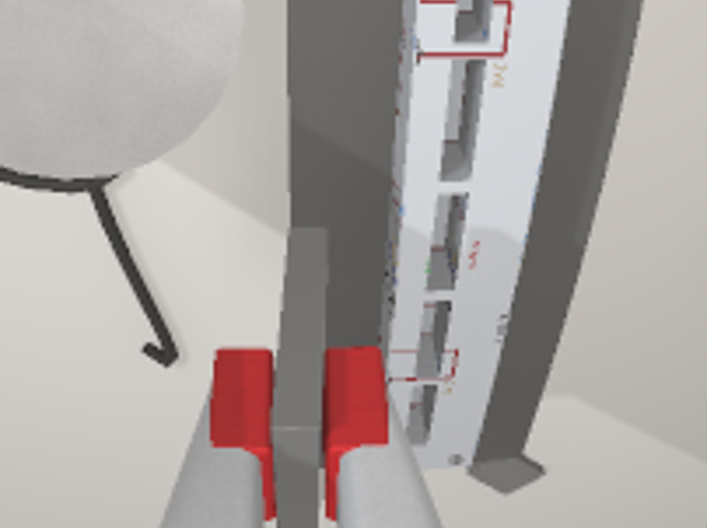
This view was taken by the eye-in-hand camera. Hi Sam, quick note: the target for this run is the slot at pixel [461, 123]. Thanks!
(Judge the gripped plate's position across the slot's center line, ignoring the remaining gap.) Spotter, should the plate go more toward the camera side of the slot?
Yes
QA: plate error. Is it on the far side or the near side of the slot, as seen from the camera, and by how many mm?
Far side, 5.8 mm
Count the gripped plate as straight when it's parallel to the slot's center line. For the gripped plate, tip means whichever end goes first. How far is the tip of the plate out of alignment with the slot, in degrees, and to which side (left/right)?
3 degrees, right
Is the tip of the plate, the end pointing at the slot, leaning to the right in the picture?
Yes
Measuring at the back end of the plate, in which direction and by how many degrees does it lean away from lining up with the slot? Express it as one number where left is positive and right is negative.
+3°
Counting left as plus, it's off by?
31.6 mm
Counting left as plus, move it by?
-31.6 mm
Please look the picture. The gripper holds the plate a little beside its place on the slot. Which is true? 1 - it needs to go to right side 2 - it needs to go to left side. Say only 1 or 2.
1
